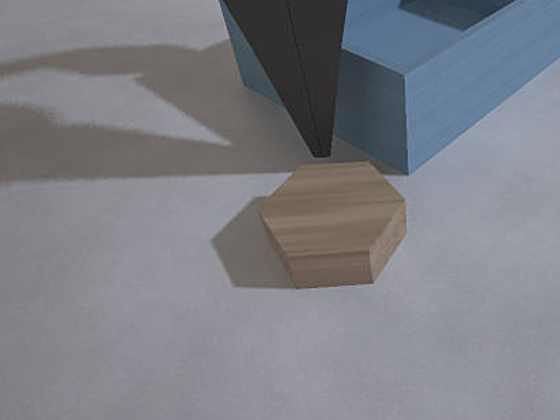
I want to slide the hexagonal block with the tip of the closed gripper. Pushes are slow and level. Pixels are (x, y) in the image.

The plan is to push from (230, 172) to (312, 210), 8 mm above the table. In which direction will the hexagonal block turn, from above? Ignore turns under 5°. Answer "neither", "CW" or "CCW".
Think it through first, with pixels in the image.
In the image, it goes mostly right.
The center of mass is at (335, 221).
The push's line passes through the center of mass.
Pushing right, through the center of mass, slides it with almost no turn.
Answer: neither
